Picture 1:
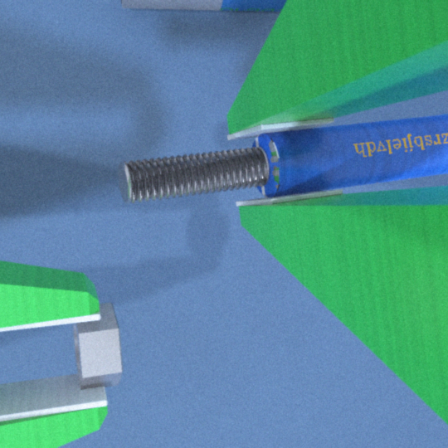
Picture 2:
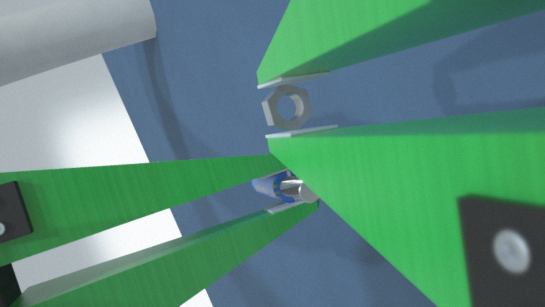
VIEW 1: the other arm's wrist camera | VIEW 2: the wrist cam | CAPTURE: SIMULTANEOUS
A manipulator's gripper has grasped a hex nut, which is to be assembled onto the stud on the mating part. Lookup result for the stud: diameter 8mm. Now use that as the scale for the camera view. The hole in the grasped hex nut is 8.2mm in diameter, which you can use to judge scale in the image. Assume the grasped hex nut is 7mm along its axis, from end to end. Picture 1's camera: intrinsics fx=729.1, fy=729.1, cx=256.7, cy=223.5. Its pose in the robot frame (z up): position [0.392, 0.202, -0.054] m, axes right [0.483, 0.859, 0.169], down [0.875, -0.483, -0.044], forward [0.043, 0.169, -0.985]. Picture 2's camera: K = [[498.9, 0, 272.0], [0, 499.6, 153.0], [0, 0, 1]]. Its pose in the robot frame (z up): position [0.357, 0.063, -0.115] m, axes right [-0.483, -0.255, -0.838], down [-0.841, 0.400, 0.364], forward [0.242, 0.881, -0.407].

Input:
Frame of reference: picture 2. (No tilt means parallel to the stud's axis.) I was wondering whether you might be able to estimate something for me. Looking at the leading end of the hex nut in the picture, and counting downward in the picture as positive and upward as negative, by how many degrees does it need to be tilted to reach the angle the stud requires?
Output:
+2°
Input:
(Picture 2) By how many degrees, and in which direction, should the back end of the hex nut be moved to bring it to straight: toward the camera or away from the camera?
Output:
4°, toward the camera
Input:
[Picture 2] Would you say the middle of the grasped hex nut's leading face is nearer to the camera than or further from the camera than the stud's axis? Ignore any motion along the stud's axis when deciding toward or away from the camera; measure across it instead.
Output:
nearer
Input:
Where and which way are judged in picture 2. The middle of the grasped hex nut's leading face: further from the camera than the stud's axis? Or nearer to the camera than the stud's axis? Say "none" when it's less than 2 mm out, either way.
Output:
nearer
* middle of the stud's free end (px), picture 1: (123, 183)
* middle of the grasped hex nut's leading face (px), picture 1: (116, 343)
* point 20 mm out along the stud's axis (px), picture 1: (7, 197)
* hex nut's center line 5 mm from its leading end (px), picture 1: (87, 347)
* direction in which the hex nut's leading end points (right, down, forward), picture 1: [0.94, -0.09, 0.32]
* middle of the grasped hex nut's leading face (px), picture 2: (283, 108)
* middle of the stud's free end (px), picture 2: (310, 191)
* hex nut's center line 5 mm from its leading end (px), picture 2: (288, 107)
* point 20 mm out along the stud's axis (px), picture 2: (331, 195)
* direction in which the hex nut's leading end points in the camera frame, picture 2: [-0.29, -0.03, 0.96]
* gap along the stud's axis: 5.6 mm
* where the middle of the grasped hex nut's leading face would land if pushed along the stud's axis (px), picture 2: (279, 110)
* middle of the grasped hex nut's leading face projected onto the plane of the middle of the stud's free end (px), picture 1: (147, 337)
